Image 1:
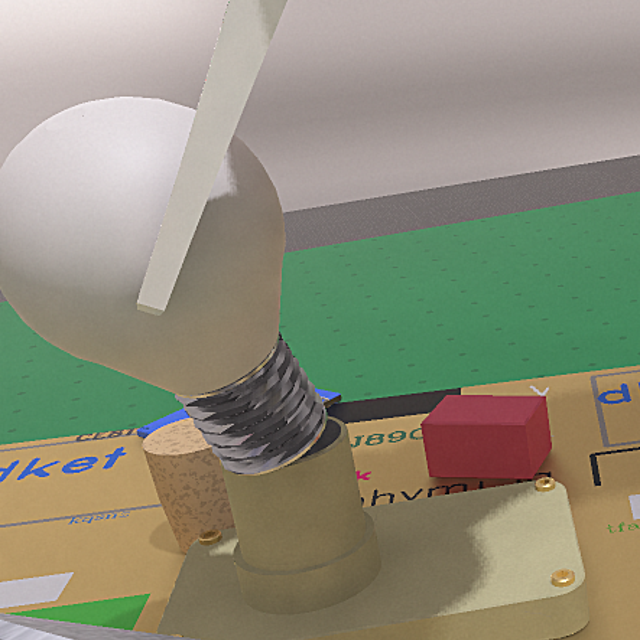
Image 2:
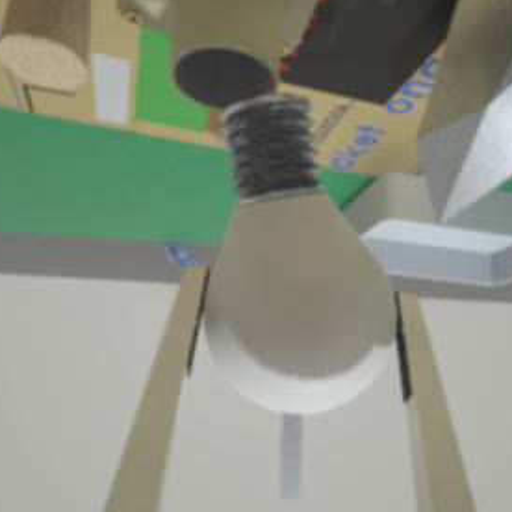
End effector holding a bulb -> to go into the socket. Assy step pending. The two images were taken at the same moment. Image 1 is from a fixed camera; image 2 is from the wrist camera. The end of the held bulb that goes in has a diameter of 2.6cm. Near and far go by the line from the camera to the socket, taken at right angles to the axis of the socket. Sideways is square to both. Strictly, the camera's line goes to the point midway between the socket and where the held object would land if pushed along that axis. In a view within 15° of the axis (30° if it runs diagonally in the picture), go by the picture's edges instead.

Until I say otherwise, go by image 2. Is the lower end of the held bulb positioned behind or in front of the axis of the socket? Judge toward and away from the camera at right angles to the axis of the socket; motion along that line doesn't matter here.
Behind
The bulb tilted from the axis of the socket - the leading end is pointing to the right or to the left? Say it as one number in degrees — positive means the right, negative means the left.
-13.6
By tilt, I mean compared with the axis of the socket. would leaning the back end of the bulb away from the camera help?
no
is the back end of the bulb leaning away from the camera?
yes
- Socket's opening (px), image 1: [283, 439]
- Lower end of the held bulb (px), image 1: [276, 437]
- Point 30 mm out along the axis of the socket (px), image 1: [258, 322]
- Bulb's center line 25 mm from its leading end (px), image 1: [223, 356]
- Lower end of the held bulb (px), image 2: [265, 107]
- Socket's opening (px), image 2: [224, 81]
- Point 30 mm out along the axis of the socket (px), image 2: [215, 184]
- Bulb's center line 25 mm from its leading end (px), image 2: [280, 199]
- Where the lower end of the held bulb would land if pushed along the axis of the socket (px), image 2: [266, 87]
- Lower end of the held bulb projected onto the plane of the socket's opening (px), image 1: [281, 460]
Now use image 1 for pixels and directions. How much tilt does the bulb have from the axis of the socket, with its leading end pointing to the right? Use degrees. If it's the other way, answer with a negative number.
+16.6
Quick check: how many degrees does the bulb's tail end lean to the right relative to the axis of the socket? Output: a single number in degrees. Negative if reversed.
-16.6
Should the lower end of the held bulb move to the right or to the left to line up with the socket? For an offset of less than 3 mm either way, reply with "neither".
neither
